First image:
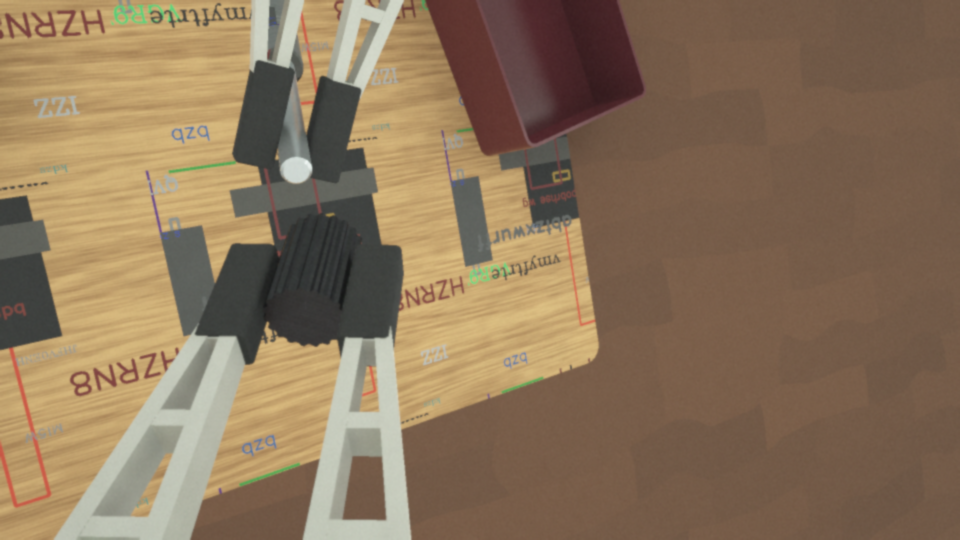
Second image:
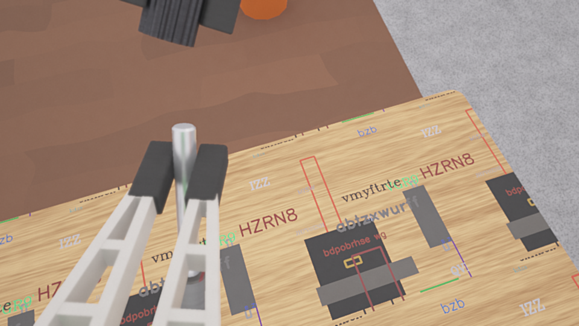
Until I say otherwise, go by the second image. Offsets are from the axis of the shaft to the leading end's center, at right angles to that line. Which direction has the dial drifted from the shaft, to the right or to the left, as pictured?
It has drifted to the left.

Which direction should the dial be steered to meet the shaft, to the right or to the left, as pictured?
It should be steered to the right.

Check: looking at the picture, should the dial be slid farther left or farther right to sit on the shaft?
Farther right

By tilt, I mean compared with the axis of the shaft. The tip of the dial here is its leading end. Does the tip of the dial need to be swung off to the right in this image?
Yes.

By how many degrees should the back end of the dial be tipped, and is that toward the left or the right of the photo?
16°, toward the left.

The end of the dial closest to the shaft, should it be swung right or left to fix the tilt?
It should be swung right.

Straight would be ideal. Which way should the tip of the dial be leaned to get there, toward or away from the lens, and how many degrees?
Away from the lens, 3°

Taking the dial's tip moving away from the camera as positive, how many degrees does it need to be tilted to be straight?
3°
